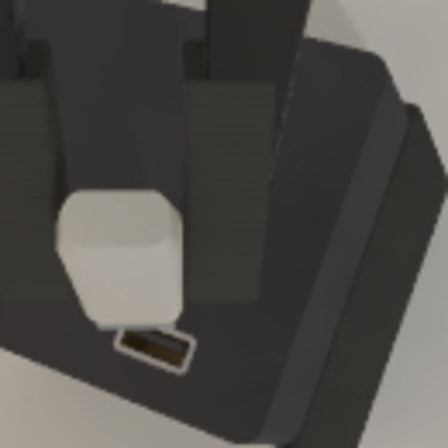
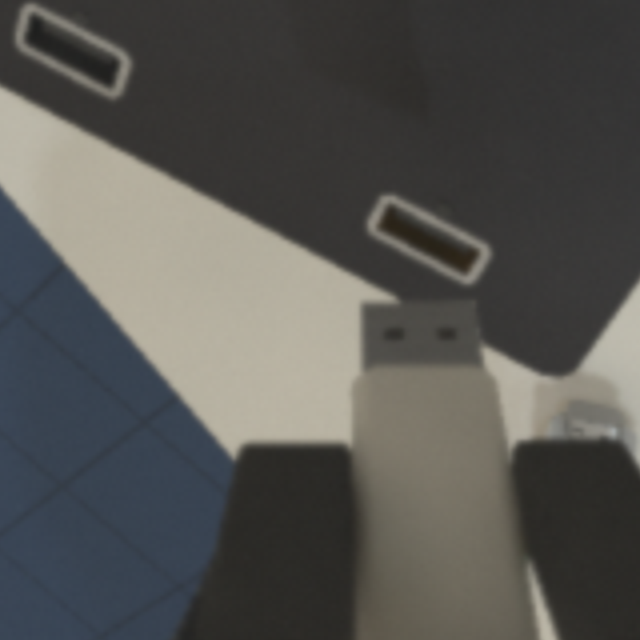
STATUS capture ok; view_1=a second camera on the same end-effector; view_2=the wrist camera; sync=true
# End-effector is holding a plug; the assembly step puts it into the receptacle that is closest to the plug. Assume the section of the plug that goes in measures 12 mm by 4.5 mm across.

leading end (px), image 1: (137, 315)
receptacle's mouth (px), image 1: (154, 343)
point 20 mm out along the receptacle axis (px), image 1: (108, 331)
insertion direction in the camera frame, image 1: [0.33, 0.18, 0.93]
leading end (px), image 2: (417, 317)
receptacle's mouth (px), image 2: (428, 239)
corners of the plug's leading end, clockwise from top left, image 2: (359, 300), (474, 299), (473, 334), (359, 335)
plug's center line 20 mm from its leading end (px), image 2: (429, 453)
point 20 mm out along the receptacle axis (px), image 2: (376, 354)
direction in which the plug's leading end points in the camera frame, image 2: [0.00, -0.42, 0.91]
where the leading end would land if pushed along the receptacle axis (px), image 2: (456, 225)
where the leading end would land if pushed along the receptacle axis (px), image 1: (173, 326)

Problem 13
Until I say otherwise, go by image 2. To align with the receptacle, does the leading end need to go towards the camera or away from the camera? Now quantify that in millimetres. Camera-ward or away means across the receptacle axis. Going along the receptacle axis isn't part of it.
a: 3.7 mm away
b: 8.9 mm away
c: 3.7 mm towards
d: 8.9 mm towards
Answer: a

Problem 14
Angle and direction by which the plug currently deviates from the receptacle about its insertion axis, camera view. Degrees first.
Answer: 22° counterclockwise

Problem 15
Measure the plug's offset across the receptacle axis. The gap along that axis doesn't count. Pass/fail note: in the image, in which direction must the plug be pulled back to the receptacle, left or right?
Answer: Left

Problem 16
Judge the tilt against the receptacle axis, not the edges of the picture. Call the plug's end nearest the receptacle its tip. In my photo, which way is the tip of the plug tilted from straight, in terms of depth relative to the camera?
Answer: Away from the camera

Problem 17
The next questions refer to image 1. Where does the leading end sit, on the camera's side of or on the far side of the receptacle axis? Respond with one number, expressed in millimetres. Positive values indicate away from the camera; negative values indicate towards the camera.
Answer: -2.4
